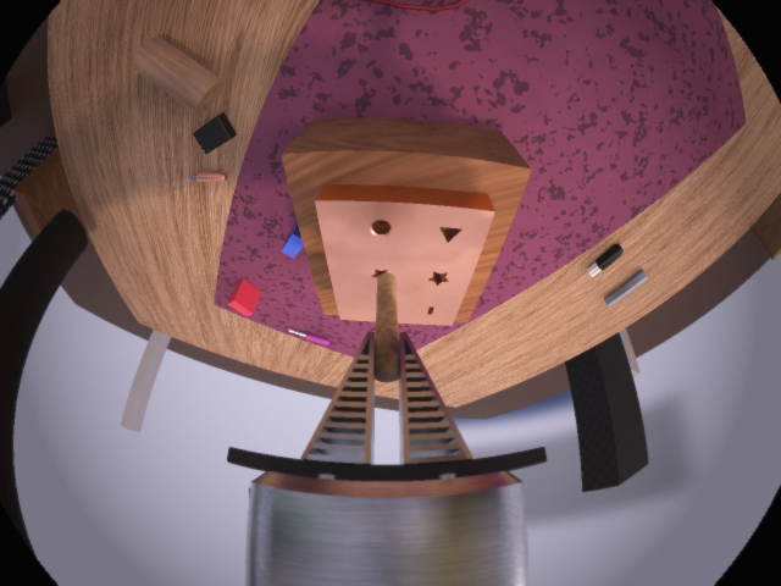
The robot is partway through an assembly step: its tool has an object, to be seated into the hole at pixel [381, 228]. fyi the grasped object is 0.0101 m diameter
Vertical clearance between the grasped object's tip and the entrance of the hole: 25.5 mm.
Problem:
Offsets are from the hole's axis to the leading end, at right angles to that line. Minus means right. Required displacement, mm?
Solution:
5.6 mm
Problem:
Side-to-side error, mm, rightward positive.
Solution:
5.6 mm
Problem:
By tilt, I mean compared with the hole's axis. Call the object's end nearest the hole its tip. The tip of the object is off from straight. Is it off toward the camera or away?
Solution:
away
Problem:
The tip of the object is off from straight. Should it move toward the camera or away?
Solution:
toward
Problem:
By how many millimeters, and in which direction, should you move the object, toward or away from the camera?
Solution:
12.8 mm toward the camera
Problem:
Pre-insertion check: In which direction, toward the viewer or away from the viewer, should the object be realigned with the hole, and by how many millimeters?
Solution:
Toward the viewer, 12.8 mm
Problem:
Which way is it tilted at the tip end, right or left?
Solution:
left
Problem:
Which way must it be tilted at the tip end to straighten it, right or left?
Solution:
right
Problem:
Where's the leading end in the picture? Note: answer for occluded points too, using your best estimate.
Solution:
(386, 279)
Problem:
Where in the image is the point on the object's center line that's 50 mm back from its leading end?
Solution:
(386, 366)
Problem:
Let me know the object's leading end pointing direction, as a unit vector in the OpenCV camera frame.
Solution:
[0.00, -0.75, 0.66]
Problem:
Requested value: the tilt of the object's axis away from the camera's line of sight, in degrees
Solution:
45.6°
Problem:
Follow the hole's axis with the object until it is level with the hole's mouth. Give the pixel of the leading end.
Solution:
(389, 246)
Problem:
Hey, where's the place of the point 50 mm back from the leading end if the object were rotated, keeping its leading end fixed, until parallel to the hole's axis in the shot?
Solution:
(379, 370)
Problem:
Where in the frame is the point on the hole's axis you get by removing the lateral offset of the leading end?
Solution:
(377, 261)
